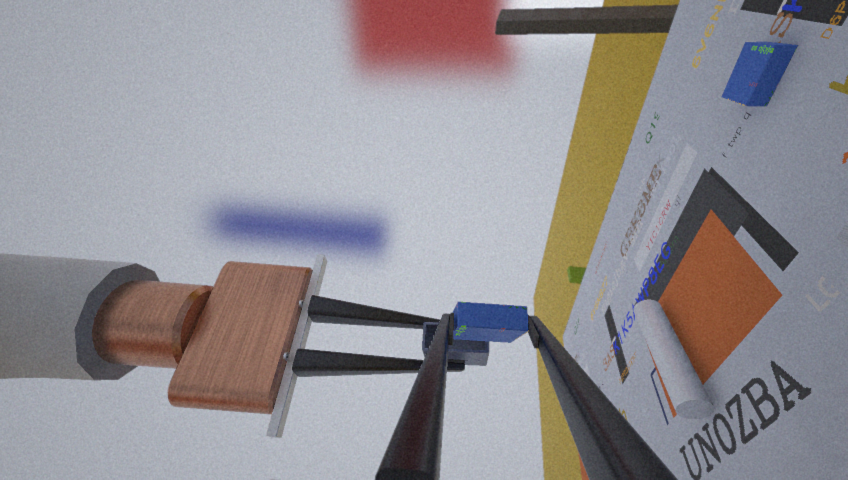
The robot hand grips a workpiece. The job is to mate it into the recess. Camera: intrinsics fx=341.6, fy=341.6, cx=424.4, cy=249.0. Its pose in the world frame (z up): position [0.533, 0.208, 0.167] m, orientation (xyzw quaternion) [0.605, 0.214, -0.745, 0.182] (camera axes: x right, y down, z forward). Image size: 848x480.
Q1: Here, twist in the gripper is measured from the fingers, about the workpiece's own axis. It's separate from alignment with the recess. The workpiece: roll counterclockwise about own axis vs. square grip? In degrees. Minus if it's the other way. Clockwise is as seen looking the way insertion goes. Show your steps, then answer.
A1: Across its leading end, its midline runs from (450, 328) to (508, 331)
Square in the fingers, that would run from (450, 328) to (508, 331)
So it's rolled about 0°
Answer: 0

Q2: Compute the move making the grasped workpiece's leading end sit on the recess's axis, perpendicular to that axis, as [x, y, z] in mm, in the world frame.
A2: [1.3, -0.6, 13.8]

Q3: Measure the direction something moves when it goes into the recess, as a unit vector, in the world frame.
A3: [-0.41, -0.91, 0.00]

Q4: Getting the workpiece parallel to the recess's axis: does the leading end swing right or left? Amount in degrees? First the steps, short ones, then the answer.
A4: Leading end at (479, 330)
30 mm back along its center line: (492, 316)
If it were straight, that would be at (482, 308)
The difference has a component of 10.0 px right
At about 2.09 px/mm, that's 10.0 / 2.09 = 4.8 mm
Its tail end leans asin(4.8 / 30) = 9° that way, so its leading end points left
Answer: right, 9 degrees

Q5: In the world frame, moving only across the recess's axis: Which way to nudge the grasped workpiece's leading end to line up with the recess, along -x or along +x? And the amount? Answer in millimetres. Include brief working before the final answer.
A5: Move right ≈ -13.8 mm, along [-0.07, 0.03, -1.00]
Move to the far side ≈ -0.3 mm, along [-0.91, 0.41, 0.08]
x: -13.8 × -0.07 + -0.3 × -0.91 = 1.2 mm
Answer: +x, 1.2 mm

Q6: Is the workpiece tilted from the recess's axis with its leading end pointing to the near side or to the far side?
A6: far side

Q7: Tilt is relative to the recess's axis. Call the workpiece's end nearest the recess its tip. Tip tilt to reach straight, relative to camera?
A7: 8° toward the camera.
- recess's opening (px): (455, 336)
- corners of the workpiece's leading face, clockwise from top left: (450, 318), (508, 322), (509, 342), (450, 338)
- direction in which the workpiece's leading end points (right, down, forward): [-0.06, 0.43, 0.90]
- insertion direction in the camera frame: [0.09, 0.55, 0.83]
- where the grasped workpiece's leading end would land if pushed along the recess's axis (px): (478, 337)
